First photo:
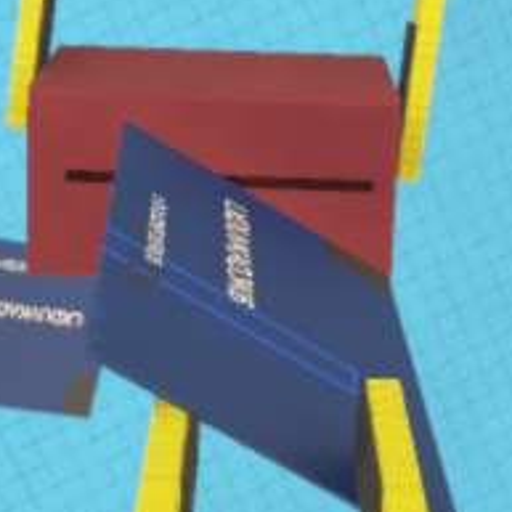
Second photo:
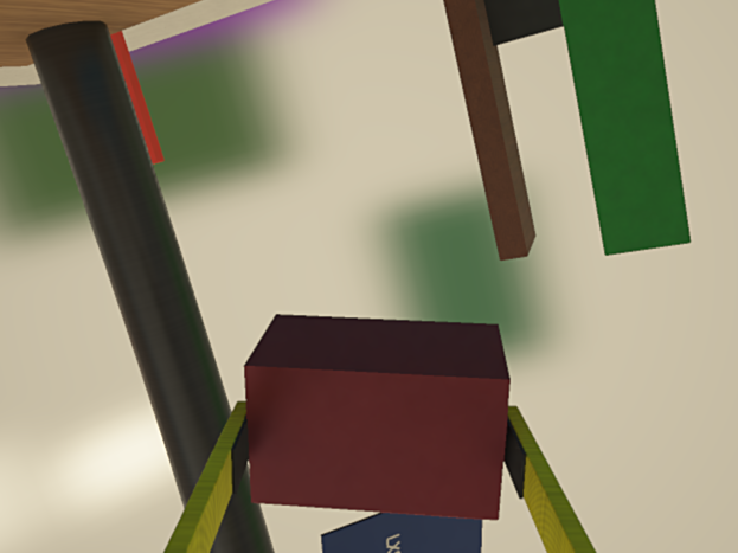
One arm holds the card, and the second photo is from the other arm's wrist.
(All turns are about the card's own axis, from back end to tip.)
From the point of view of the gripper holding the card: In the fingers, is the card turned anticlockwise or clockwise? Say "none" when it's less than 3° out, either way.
clockwise
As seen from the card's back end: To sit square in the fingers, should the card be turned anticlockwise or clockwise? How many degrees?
anticlockwise, 31°
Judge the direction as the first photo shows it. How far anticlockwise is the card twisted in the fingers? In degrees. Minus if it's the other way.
-31
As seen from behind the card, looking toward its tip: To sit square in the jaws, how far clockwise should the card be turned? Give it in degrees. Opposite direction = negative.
-31
